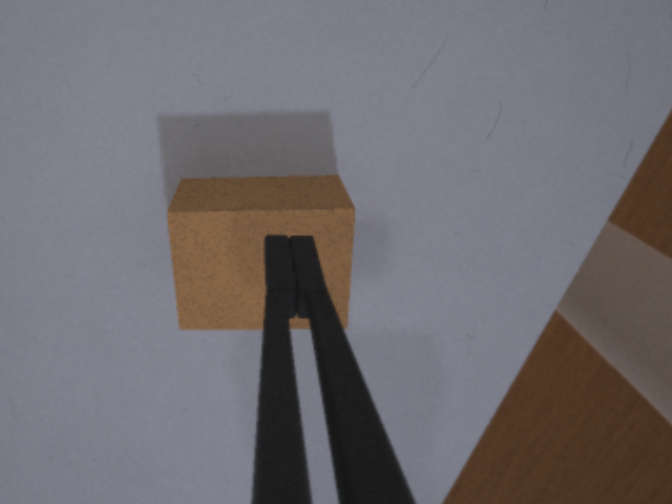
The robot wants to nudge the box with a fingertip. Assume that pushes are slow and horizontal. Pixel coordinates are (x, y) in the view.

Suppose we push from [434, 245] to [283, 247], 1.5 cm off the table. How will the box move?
It slides along with almost no turn.
